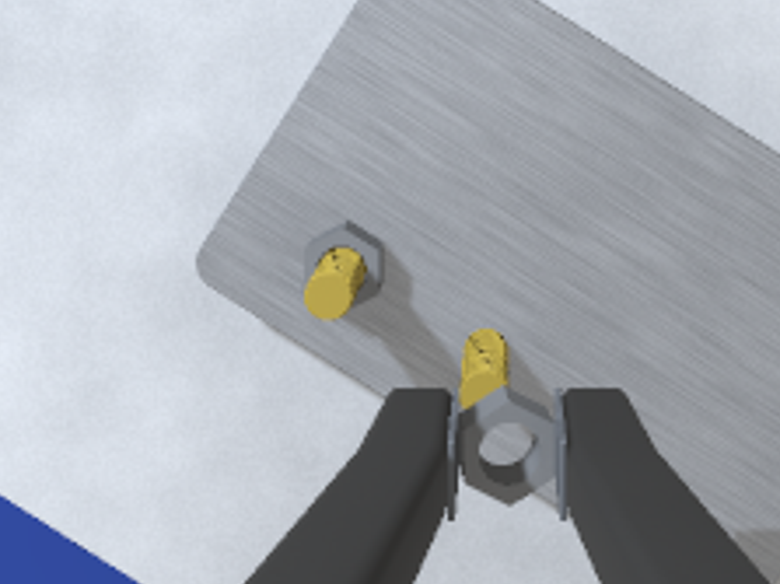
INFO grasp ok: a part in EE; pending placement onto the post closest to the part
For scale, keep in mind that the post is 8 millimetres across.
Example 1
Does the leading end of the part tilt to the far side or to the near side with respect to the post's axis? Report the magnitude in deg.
1° to the far side
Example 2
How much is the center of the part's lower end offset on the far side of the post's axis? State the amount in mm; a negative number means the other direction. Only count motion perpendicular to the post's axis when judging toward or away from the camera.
0.2
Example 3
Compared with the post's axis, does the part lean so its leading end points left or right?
left
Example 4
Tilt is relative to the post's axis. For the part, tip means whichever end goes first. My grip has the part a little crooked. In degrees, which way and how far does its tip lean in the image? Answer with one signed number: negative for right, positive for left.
8°
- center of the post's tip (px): (483, 395)
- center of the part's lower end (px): (503, 434)
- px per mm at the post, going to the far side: 6.3
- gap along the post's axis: 14.7 mm
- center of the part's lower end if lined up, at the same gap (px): (481, 432)
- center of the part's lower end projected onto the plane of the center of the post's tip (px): (503, 397)
